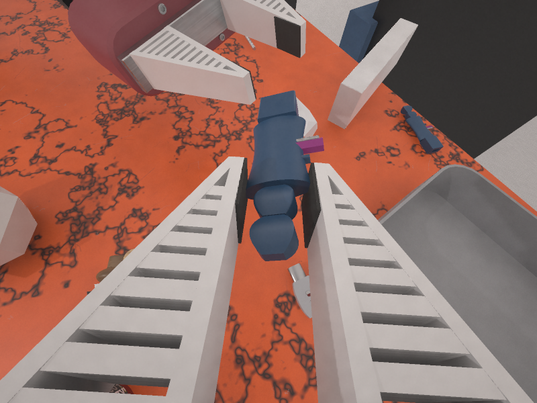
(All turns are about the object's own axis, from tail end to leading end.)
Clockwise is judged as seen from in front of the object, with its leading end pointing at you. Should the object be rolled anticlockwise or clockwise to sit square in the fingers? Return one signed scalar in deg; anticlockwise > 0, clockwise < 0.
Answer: 17

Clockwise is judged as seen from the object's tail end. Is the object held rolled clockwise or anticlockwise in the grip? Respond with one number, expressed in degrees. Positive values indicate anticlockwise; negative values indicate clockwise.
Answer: 17

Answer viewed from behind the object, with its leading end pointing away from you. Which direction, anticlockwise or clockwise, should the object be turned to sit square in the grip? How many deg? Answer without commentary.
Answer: clockwise, 17°

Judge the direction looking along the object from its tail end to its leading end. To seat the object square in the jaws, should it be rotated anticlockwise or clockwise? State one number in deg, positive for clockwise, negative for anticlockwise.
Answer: 17
